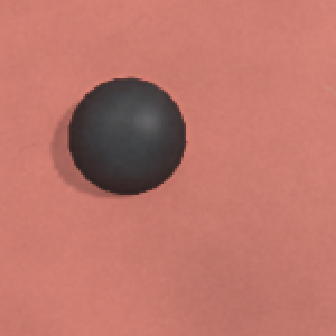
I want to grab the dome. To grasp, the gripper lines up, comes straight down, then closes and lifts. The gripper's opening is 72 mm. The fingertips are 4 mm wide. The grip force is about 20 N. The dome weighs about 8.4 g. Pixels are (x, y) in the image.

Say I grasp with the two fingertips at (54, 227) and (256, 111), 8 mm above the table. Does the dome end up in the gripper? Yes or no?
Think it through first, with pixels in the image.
Way in: clear.
The fingers overlap it by 5 mm from their tips.
They only catch its edge, so the first finger pushes it aside.
Answer: No
